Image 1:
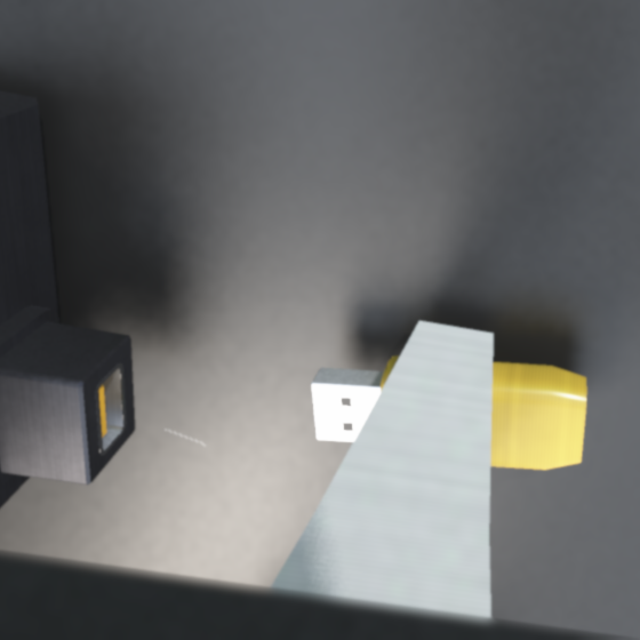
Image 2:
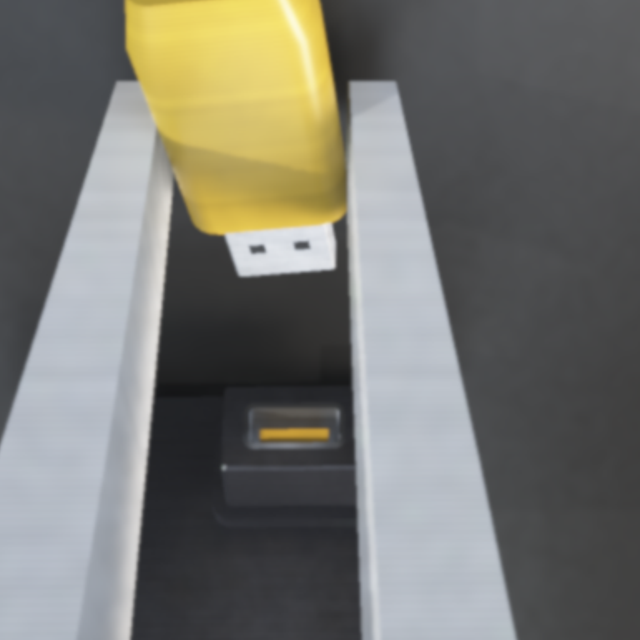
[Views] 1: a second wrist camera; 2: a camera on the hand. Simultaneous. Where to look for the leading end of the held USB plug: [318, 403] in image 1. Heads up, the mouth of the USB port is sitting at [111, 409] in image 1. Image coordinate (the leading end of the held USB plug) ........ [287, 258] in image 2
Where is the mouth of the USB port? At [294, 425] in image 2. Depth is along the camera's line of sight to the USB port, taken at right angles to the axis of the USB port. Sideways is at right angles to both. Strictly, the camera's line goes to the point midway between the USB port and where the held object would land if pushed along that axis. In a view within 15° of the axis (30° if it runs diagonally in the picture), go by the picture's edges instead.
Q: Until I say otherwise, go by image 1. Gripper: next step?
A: Tilt the held USB plug's back end 5° toward the bottom of the picture and 6° away from the viewer, pivoting on its tip. Move the held USB plug 6 mm toward the bottom of the picture and 5 mm toward the viewer. Then push it straight in.
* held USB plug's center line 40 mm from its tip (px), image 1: [549, 417]
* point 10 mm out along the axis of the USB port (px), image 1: [175, 419]
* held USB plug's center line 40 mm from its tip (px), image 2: [222, 20]
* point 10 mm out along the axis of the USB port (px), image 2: [293, 391]
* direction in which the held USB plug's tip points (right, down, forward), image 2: [0.13, 0.64, 0.75]
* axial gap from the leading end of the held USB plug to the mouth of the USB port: 30 mm
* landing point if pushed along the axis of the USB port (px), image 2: [289, 375]
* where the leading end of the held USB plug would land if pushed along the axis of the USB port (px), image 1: [139, 374]
